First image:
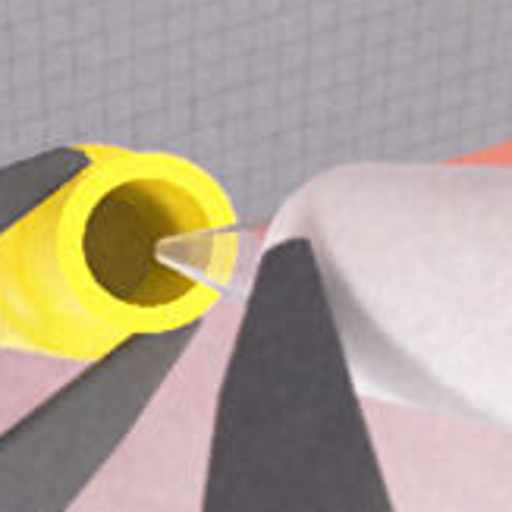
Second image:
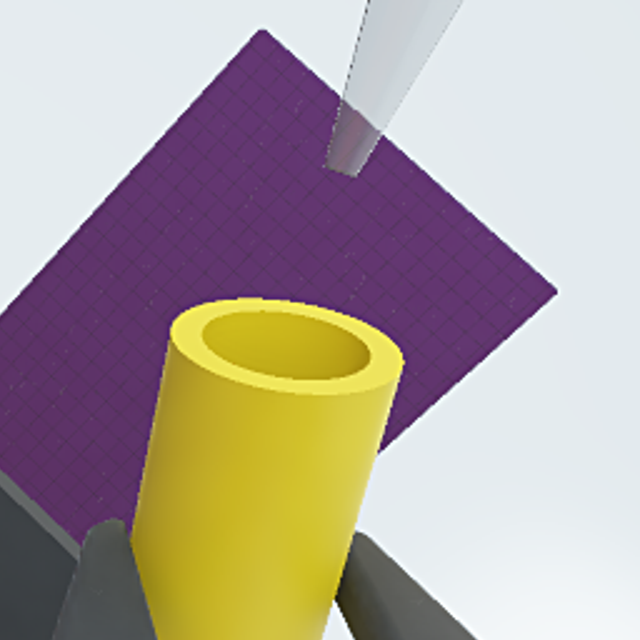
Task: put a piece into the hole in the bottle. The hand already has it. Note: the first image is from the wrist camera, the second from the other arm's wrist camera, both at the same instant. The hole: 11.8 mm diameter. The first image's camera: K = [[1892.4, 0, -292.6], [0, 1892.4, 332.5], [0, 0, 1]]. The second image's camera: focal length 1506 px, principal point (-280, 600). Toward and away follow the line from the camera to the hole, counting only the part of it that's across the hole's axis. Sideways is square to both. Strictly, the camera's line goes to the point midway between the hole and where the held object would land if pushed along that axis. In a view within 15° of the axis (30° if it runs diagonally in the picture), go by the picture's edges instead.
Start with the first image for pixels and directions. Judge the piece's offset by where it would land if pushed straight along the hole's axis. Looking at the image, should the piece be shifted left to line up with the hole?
No
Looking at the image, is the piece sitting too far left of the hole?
Yes
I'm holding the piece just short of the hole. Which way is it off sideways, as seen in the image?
Left.
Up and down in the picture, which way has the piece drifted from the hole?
Down
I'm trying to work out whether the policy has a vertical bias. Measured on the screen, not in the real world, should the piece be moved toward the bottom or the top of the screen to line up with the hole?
Top
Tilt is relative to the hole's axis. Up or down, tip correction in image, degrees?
Down 5°
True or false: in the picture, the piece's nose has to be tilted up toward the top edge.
False
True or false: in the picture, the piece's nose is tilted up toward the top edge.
True
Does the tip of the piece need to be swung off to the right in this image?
Yes.
